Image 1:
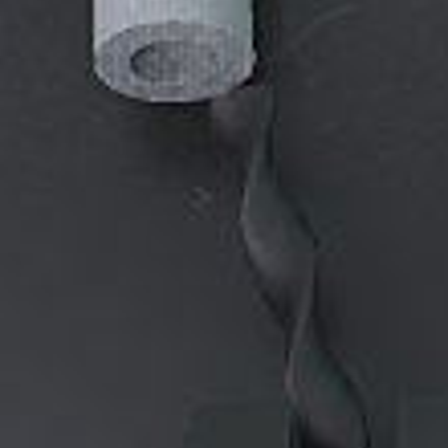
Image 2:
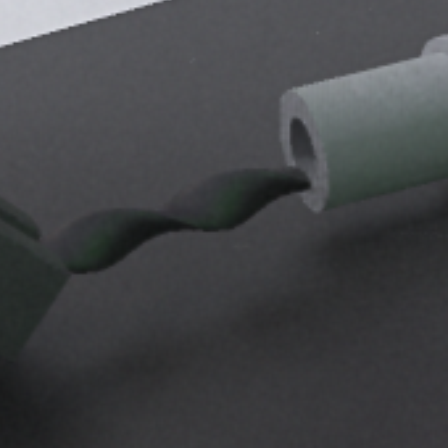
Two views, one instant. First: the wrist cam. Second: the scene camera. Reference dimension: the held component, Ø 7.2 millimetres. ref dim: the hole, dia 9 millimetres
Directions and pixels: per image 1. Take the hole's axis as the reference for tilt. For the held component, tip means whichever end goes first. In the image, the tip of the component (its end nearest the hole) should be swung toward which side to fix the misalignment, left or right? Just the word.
right
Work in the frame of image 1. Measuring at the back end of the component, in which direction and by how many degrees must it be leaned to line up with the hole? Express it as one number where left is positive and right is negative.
+11°
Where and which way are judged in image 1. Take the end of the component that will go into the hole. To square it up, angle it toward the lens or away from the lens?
Toward the lens
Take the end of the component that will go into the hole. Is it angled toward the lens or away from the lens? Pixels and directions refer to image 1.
Away from the lens
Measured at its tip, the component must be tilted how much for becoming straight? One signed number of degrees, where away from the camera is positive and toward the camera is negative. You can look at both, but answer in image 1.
-2°
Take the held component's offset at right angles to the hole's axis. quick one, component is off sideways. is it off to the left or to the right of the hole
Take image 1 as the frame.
to the right
